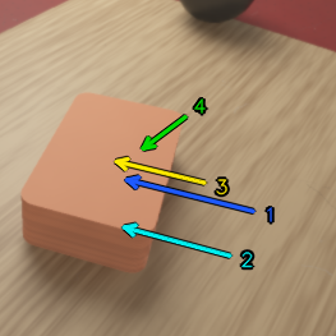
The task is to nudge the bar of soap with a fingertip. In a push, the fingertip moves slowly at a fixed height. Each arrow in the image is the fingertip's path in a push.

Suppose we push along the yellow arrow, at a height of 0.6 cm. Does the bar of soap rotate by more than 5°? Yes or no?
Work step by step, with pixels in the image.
The push goes from (204, 182) to (116, 161).
In the image, it goes mostly left.
The center of mass is at (107, 172). Projected to the push's height, it's at (106, 182).
The push's line passes above the center of mass.
Pushing left, above the center of mass, turns it counterclockwise.
Answer: Yes
